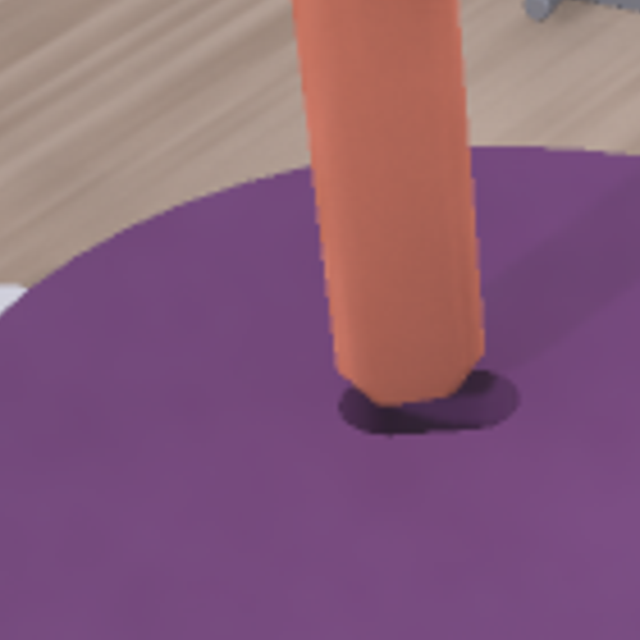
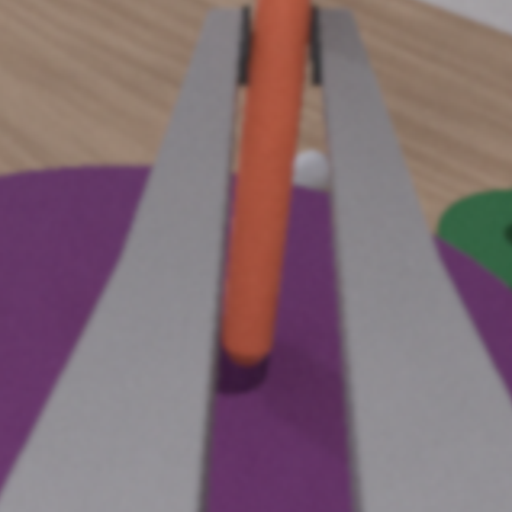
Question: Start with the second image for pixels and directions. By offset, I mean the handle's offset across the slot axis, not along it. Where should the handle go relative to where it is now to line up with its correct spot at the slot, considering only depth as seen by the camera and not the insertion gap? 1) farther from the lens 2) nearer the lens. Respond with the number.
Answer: 2
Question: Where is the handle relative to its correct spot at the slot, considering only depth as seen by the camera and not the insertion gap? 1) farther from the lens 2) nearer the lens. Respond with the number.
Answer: 1
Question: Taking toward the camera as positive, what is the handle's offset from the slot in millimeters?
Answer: -1.3 mm
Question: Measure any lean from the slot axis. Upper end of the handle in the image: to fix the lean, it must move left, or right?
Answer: left
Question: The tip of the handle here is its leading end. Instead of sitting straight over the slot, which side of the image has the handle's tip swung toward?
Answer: Left
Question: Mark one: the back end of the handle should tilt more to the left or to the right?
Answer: left
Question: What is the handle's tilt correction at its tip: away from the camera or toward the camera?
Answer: The tip needs 2.8° away from the camera.
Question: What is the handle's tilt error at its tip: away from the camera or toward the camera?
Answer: The tip is off by 2.8° toward the camera.
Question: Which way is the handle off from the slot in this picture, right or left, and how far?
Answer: Right, 1.9 mm
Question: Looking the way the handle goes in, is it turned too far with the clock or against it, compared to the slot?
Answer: Against it
